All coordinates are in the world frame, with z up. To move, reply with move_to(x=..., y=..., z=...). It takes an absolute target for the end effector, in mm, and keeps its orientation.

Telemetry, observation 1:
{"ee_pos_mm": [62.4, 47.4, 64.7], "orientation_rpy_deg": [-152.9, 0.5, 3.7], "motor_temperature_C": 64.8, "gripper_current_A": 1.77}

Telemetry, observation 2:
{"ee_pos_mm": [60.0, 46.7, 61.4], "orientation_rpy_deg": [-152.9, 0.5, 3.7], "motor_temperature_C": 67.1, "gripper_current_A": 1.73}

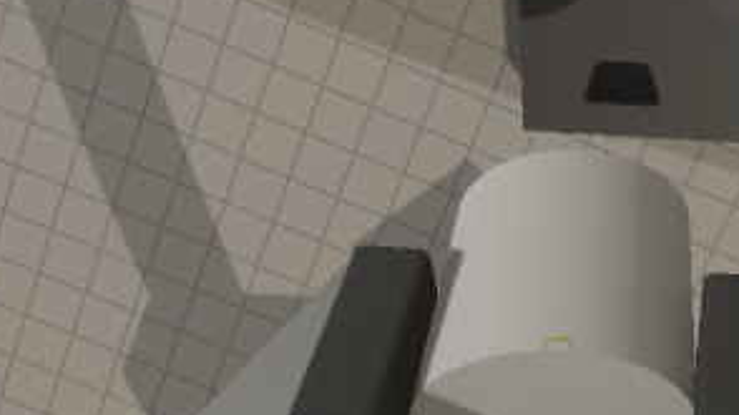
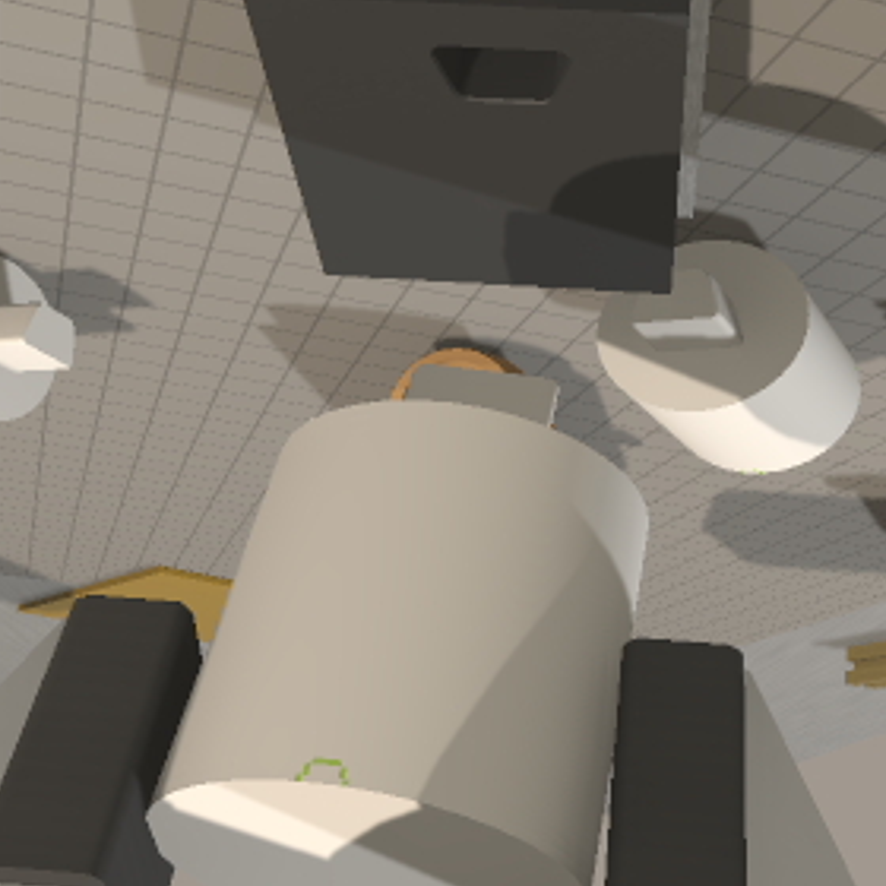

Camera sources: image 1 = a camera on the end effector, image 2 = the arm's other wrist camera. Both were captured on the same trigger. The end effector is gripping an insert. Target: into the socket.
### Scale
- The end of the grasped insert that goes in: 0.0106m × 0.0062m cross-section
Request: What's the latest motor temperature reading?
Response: 67.1 C

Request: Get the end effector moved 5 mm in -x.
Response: move_to(x=55.0, y=46.7, z=61.4)
